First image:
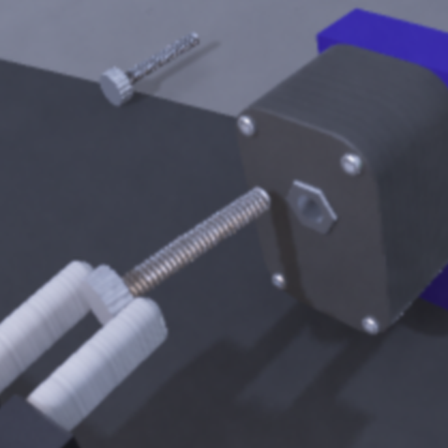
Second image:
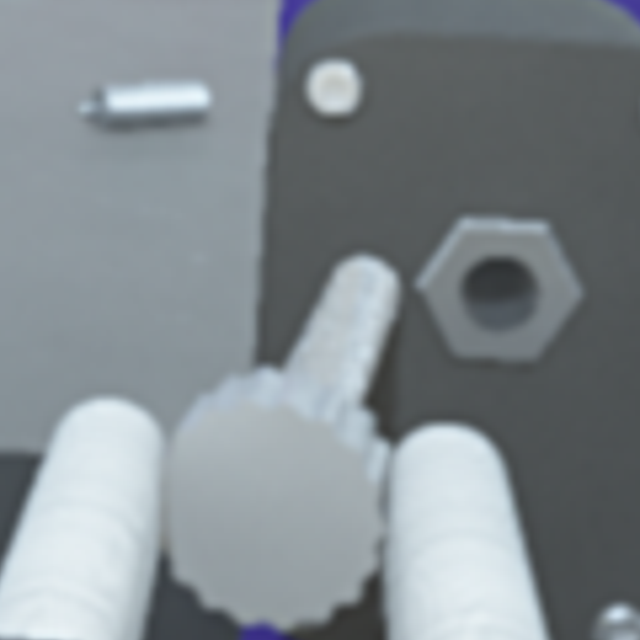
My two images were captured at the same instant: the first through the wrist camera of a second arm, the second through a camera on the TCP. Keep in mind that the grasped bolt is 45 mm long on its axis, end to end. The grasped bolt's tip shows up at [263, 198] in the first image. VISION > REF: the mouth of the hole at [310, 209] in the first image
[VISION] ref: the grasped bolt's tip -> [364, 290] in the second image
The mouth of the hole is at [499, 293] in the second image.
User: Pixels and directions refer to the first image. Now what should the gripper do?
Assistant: Tilt the grasped bolt's back end 6.9° toward the bottom of the picture and 5.8° to the near side, pivoting on its tip. Move the grasped bolt 9 mm toward the bottom of the picture and 8 mm to the near side. Then push it straight in.
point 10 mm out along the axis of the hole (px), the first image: [280, 235]
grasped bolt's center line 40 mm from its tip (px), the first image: [118, 295]
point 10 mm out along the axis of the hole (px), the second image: [512, 333]
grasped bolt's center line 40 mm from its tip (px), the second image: [281, 480]
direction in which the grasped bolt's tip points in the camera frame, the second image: [0.22, -0.14, 0.96]
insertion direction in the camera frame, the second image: [0.07, -0.16, 0.99]
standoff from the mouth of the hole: 3 mm
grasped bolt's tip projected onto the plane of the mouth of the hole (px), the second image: [364, 281]
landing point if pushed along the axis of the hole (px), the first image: [270, 191]

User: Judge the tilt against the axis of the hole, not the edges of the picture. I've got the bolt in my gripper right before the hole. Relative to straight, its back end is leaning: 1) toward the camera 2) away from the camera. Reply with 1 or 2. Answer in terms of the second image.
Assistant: 1

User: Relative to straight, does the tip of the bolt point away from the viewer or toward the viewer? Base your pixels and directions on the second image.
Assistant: away
